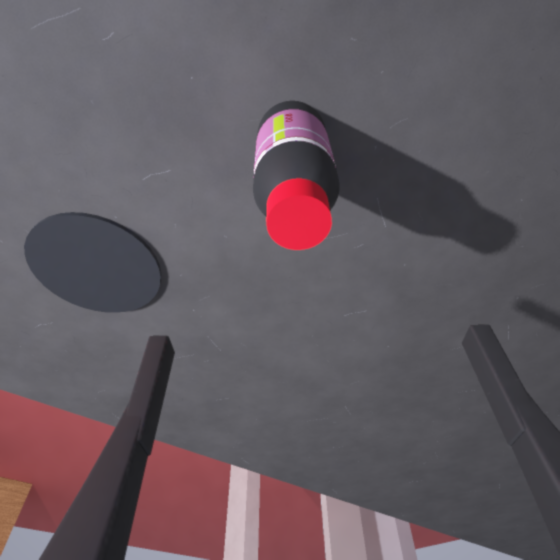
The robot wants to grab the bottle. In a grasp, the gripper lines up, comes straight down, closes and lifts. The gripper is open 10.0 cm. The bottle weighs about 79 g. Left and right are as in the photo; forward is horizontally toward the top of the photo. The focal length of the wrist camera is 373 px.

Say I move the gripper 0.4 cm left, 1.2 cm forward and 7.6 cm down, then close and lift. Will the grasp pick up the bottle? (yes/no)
yes

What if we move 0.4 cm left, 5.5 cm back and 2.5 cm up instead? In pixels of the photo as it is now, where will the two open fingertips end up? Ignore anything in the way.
(176, 480) and (430, 473)

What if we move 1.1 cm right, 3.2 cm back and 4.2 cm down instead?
(225, 314) and (432, 306)
